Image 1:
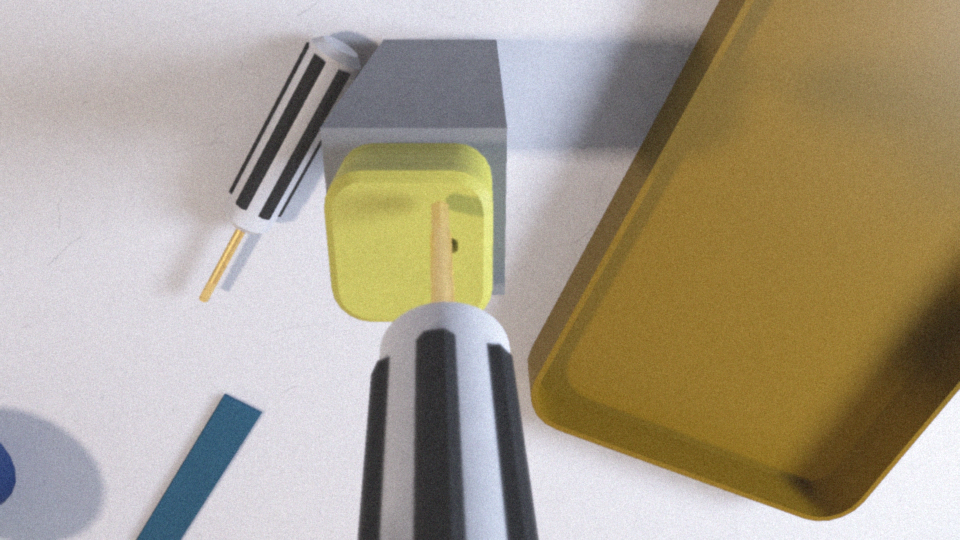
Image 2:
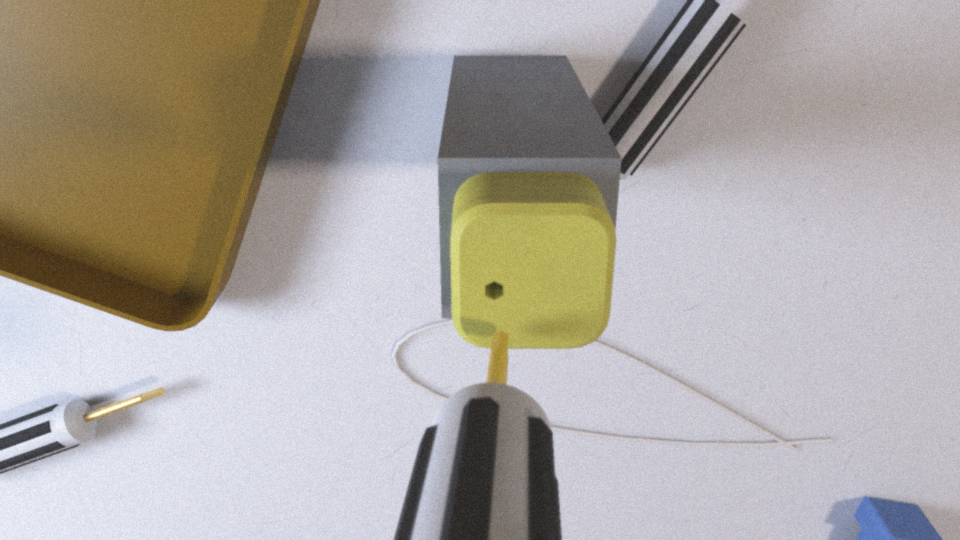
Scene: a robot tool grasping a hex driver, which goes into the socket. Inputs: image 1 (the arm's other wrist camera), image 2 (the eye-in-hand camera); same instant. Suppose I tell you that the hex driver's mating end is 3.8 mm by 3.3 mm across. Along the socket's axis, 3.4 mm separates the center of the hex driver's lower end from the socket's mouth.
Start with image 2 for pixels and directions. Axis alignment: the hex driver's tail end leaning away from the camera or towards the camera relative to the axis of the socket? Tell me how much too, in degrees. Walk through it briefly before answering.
If it were straight, the hex driver would be seen about 31° from end-on
It's seen about 22° from end-on
Its tail end leans 31 - 22 = 9° towards the camera, so its leading end points away from the camera
=> 9 degrees towards
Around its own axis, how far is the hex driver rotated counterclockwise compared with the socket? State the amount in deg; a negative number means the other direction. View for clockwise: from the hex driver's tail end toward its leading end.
0
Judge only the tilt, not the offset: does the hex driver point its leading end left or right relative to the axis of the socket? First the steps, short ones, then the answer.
Leading end at [500, 338]
50 mm back along its center line: [488, 466]
If it were straight, that would be at [508, 513]
The difference has a component of 18.1 px left
At about 6.82 px/mm, that's 18.1 / 6.82 = 2.7 mm
Its tail end leans asin(2.7 / 50) = 3° that way, so its leading end points right
=> Right
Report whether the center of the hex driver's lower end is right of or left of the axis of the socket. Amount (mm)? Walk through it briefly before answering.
Leading end at [500, 338], socket at [494, 290]
Gap along the axis ≈ 3.4 mm
Pushed straight in, it lands at [500, 329]
Its miss has a component of 4.4 px right
Scale that way ≈ 4.8 px/mm
Offset = 4.4 / 4.8 = 0.9 mm
=> 0.9 mm right
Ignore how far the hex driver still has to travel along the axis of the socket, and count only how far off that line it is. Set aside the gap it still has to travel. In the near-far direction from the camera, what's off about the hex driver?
It's too far from the camera.
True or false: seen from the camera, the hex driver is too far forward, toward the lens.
False
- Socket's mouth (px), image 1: [448, 245]
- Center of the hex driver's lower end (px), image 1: [439, 208]
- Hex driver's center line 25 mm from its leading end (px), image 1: [442, 285]
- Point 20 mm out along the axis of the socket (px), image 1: [444, 291]
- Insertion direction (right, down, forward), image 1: [0.00, -0.43, 0.90]
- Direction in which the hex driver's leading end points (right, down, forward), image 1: [-0.06, -0.57, 0.82]
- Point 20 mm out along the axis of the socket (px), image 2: [496, 341]
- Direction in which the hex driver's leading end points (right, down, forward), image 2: [0.06, -0.29, 0.96]
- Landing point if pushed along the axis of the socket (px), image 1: [440, 201]
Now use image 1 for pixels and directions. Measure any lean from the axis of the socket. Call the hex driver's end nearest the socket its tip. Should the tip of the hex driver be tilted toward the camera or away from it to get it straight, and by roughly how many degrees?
Away from the camera, 9°
